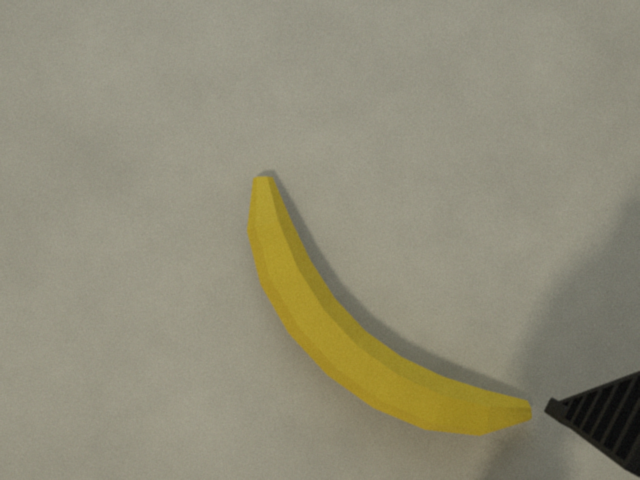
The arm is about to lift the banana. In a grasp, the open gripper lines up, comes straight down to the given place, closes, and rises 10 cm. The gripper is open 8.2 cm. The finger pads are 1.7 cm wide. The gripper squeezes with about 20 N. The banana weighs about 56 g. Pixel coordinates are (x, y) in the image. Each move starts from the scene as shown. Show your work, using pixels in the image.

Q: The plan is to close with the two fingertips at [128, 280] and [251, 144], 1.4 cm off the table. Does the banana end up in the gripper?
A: Way in: clear.
Between the pads: nothing. They close 1.2 cm to the side of it.
Answer: No.

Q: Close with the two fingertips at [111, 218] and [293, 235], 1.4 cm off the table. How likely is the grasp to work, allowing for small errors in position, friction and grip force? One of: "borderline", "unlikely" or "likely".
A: Way in: a finger hits the banana at [292, 256].
Answer: unlikely

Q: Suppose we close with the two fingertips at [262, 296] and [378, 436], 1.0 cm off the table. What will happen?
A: Way in: a finger hits the banana at [274, 285].
Answer: A finger hits the banana on the way in.
